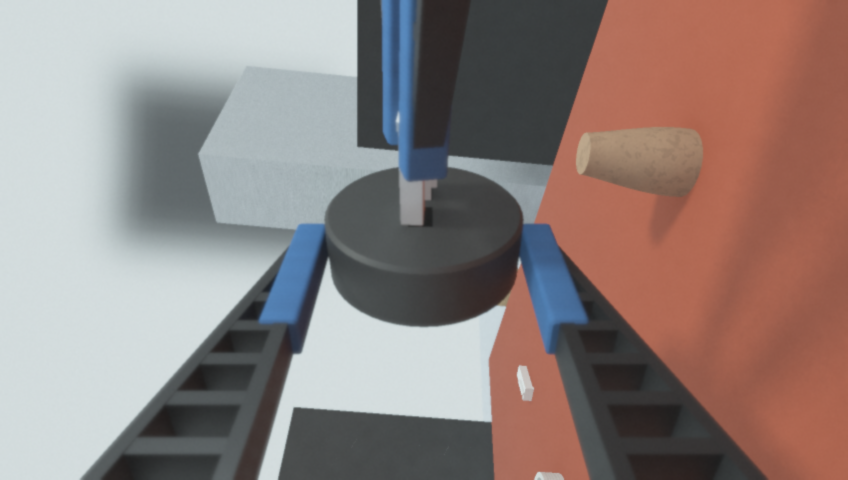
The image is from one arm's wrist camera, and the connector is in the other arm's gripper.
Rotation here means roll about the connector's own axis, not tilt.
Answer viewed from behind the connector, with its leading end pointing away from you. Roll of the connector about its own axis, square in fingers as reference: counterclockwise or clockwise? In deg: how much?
clockwise, 17°
